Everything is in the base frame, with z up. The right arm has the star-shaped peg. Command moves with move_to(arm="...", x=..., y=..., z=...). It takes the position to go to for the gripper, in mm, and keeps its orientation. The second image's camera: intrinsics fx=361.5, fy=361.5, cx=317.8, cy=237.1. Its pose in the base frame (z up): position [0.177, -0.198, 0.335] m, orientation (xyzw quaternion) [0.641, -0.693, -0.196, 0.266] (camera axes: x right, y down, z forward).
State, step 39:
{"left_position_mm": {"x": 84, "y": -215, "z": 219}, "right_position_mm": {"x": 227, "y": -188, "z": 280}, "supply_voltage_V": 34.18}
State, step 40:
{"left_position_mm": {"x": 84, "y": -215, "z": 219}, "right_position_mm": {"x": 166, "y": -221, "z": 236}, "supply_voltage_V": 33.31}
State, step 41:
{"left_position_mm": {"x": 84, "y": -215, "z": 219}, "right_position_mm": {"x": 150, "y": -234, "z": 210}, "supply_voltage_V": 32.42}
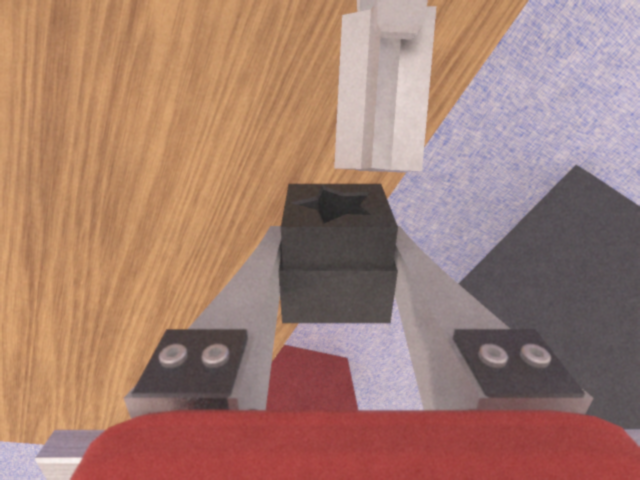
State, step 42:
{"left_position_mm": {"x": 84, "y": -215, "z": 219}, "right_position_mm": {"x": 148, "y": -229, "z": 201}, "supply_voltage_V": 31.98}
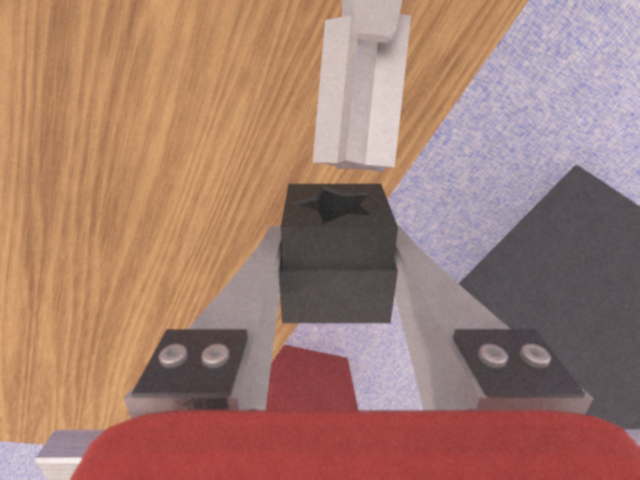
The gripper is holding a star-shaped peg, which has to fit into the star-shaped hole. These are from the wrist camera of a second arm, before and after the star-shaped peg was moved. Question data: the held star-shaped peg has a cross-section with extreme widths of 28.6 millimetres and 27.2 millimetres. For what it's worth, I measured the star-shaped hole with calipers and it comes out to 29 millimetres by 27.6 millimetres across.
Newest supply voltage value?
31.98 V
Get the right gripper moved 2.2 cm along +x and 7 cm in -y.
move_to(arm="right", x=170, y=-299, z=201)
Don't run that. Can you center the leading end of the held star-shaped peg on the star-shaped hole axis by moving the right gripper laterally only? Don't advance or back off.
move_to(arm="right", x=149, y=-223, z=203)
